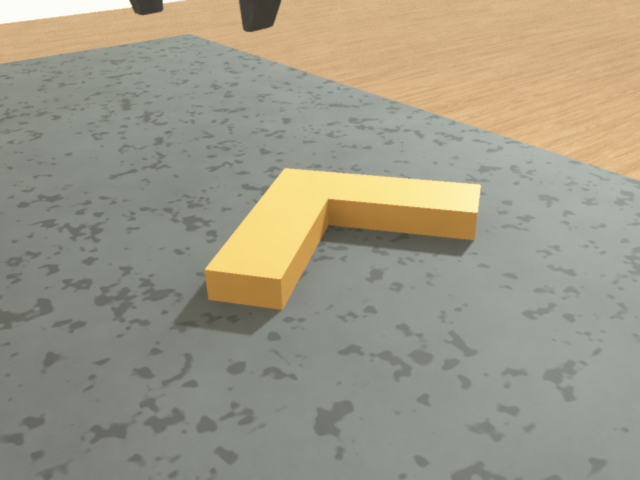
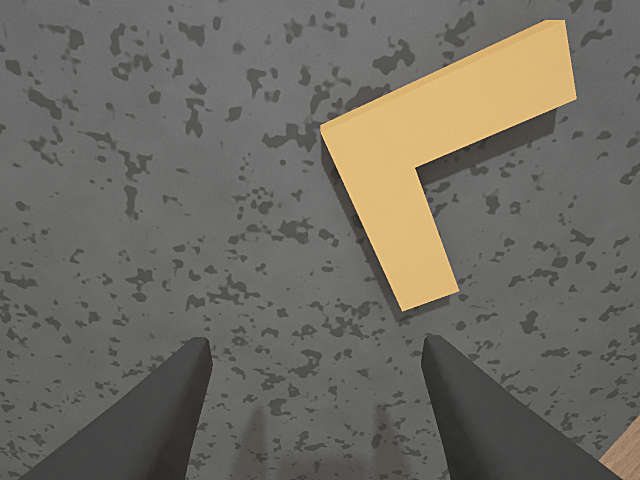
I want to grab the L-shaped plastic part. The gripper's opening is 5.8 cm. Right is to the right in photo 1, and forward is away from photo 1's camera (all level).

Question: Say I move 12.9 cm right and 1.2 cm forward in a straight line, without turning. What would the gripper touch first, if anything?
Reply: Nothing
